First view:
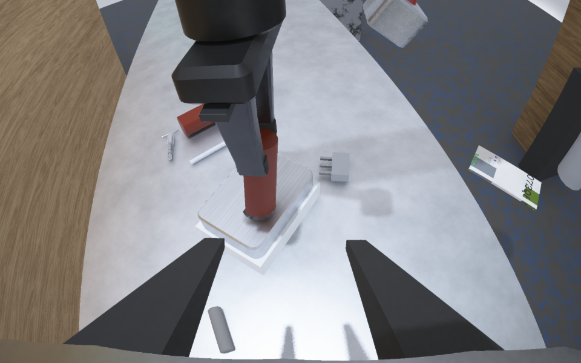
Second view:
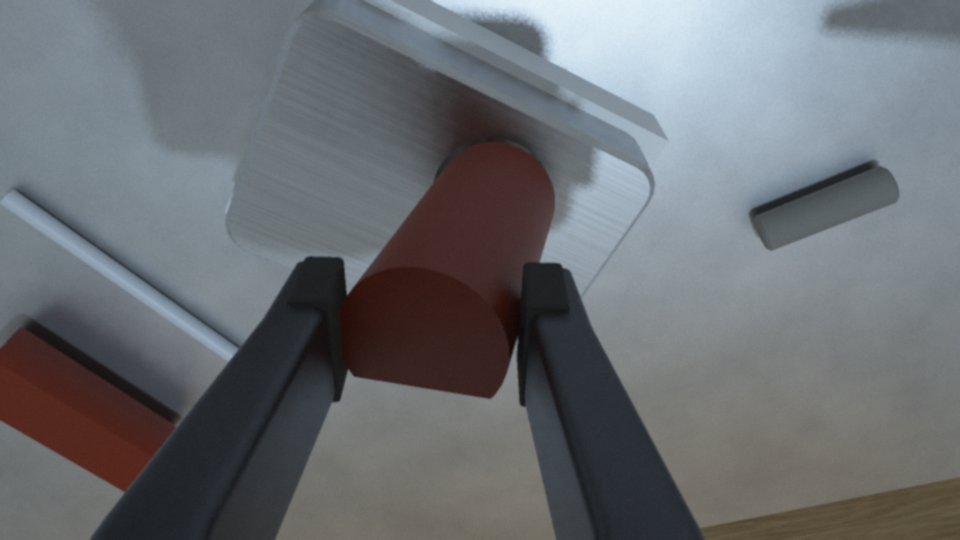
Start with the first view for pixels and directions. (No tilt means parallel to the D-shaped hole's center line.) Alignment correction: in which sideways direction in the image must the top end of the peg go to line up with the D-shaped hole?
Left
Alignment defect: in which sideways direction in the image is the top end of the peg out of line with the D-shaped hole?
Right
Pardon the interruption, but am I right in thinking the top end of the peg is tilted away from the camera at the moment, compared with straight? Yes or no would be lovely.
Yes
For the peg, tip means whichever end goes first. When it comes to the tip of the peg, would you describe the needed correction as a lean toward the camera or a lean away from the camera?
Away
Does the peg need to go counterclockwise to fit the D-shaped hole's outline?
No
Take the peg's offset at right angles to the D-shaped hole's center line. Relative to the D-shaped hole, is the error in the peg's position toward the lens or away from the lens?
Toward the lens
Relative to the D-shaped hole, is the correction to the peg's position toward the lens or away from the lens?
Away from the lens
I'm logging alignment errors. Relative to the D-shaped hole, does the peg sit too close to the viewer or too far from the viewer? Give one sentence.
It sits too close to the viewer.
